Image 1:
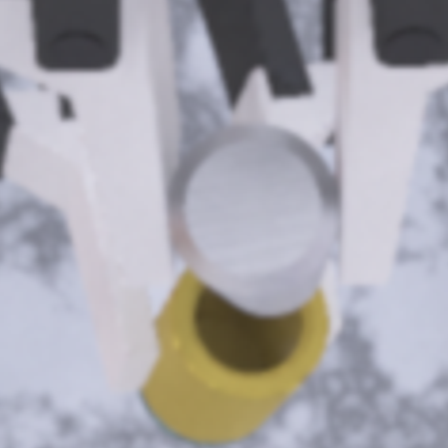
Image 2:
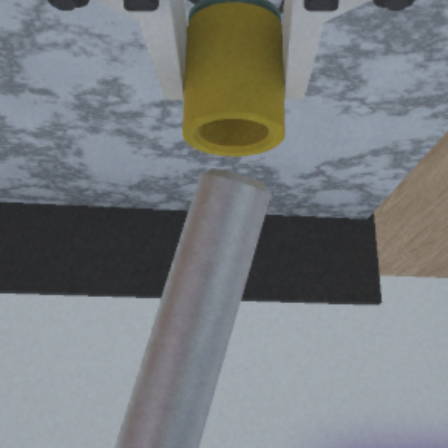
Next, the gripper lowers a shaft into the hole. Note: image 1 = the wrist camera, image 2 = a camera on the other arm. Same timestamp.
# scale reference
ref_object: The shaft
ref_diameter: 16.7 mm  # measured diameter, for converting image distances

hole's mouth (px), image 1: (250, 317)
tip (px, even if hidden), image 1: (269, 258)
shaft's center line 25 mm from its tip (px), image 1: (266, 247)
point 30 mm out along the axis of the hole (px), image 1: (298, 253)
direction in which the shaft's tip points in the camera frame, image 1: [0.01, 0.08, 1.00]
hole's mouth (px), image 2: (233, 136)
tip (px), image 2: (237, 177)
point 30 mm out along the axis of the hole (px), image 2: (232, 259)
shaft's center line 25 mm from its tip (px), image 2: (204, 287)
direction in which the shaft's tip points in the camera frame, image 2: [0.28, -0.93, 0.25]
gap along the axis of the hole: 13 mm
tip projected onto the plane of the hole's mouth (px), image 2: (237, 127)
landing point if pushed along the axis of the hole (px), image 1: (250, 284)
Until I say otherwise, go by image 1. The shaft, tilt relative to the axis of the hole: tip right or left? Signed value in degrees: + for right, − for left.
+13
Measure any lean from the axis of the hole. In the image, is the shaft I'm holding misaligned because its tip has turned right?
Yes
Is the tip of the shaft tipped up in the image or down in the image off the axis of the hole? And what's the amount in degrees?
16° up
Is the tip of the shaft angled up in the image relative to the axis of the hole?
yes
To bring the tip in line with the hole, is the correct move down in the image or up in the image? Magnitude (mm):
5 mm down
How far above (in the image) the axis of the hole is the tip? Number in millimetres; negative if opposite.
+5
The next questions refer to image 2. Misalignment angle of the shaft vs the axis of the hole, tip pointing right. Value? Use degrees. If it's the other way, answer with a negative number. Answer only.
+16
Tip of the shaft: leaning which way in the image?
Right
